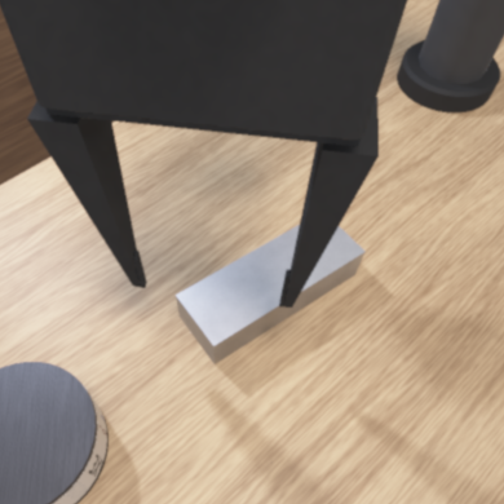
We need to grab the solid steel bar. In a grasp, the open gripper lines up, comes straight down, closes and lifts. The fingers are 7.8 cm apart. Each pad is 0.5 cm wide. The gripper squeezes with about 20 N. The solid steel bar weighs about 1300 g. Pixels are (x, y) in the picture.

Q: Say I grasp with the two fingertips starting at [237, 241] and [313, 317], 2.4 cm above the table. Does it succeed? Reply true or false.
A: true
